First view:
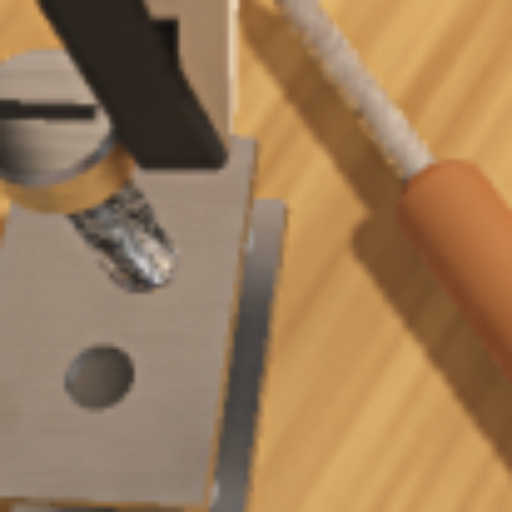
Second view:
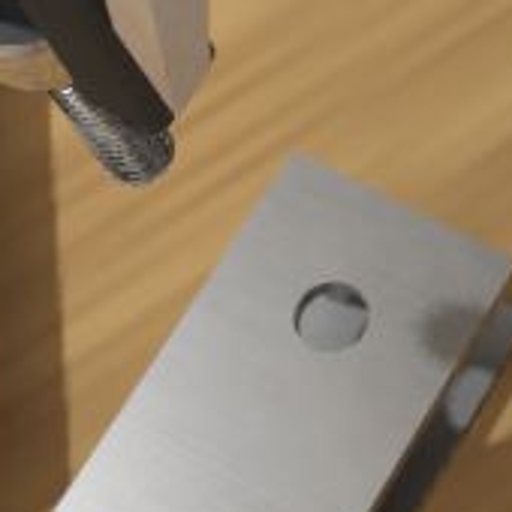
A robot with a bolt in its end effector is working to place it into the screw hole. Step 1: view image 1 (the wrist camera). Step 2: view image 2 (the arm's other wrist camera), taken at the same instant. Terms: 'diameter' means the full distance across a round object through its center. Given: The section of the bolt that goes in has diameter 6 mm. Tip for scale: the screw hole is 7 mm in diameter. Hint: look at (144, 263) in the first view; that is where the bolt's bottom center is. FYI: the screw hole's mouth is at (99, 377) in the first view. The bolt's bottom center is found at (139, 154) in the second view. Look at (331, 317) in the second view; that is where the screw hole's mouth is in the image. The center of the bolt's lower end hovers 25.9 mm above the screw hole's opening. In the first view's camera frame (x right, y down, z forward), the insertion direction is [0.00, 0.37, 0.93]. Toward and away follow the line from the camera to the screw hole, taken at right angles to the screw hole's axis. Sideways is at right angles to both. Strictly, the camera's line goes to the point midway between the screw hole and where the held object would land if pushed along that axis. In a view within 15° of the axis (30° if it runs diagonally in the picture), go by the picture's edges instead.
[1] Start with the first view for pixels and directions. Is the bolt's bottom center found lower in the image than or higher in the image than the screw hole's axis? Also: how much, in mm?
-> Higher, 1 mm
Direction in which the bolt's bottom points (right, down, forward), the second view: [0.01, 0.38, 0.92]
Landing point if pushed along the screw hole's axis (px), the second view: (217, 271)
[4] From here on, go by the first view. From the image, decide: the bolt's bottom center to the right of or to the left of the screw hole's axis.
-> Right
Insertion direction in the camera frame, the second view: [0.00, 0.37, 0.93]
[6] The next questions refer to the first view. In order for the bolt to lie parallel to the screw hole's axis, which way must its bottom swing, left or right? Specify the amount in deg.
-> Right, 1°
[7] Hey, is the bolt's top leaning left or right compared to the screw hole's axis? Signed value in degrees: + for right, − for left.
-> +1
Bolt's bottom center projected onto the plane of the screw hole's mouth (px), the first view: (218, 371)
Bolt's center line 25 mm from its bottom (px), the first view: (49, 122)
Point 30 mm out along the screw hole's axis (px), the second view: (261, 184)
